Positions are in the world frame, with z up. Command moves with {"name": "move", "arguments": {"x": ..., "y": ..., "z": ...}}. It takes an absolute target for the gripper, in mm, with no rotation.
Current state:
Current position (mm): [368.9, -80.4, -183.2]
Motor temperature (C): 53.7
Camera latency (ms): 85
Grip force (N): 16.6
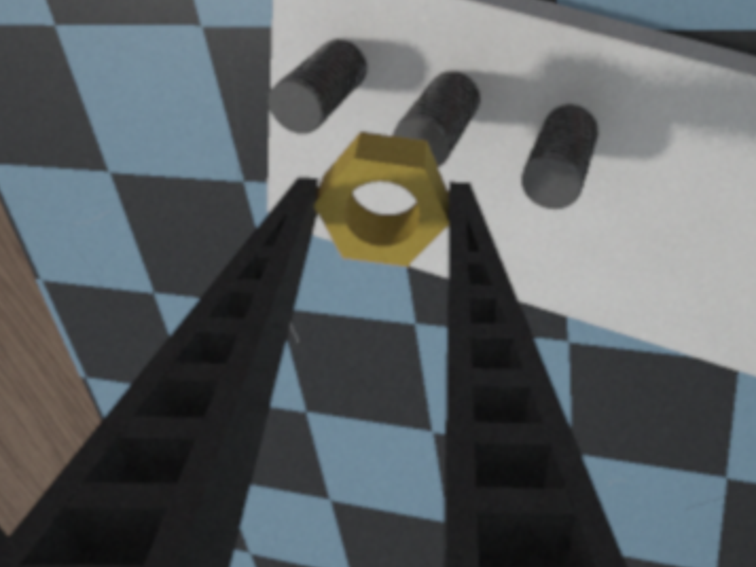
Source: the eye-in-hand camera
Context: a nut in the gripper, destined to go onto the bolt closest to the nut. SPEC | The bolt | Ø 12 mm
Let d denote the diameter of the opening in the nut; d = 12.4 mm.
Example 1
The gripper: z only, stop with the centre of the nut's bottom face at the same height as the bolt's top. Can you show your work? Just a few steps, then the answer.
Now at [368.9, -80.4, -183.2]
Move by [0.0, 0.0, -14.9]
x: 368.9 + 0.0 = 368.9
y: -80.4 + 0.0 = -80.4
z: -183.2 - 14.9 = -198.1
Answer: {"name": "move", "arguments": {"x": 368.9, "y": -80.4, "z": -198.1}}

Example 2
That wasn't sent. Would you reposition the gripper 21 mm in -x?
{"name": "move", "arguments": {"x": 347.9, "y": -80.4, "z": -183.2}}
